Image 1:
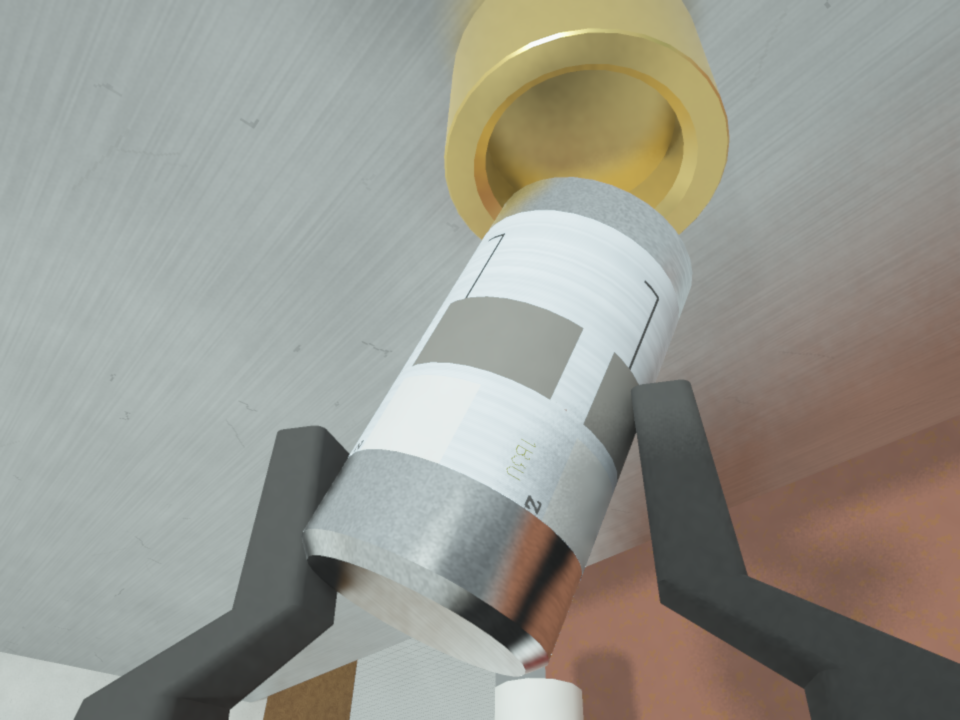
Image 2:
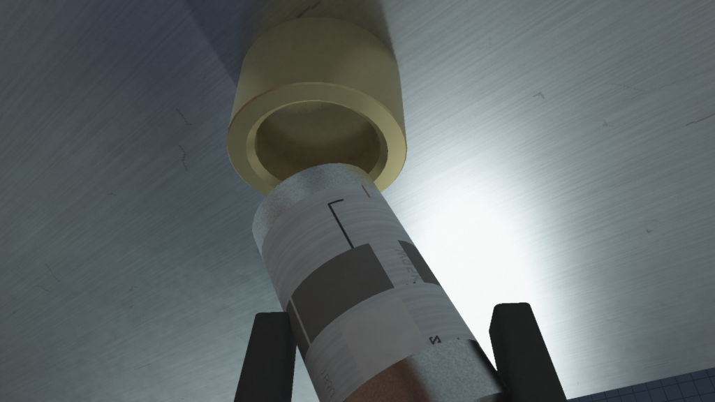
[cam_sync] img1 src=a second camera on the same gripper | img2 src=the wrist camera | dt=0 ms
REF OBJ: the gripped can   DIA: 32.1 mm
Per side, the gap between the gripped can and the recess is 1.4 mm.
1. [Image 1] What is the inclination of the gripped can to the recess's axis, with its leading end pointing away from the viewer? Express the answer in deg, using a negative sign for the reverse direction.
-1
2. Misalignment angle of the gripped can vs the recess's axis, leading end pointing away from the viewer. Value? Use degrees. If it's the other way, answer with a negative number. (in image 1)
-1
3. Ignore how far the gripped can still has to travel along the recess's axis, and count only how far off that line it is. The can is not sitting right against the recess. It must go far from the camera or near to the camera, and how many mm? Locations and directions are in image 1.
Near to the camera, by 1.7 mm.
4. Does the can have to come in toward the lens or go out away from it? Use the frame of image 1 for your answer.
in
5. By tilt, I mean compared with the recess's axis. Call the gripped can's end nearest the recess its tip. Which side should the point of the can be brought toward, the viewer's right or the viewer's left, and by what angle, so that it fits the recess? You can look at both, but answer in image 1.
The viewer's left, 24°
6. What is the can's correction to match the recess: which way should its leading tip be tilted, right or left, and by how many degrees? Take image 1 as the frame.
Left, 24 degrees
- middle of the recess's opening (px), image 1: [583, 170]
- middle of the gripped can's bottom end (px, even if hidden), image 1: [594, 251]
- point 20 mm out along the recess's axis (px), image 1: [592, 245]
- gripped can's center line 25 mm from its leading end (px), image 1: [534, 371]
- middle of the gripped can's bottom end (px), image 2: [313, 207]
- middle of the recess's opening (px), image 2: [317, 155]
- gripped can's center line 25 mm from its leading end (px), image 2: [354, 286]
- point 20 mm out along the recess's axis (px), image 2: [314, 213]
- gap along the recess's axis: 1.95 cm
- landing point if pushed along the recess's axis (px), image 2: [316, 151]
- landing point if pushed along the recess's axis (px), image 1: [585, 177]
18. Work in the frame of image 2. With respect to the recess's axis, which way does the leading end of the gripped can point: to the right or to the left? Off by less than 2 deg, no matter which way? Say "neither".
left
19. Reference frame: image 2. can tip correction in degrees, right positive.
24
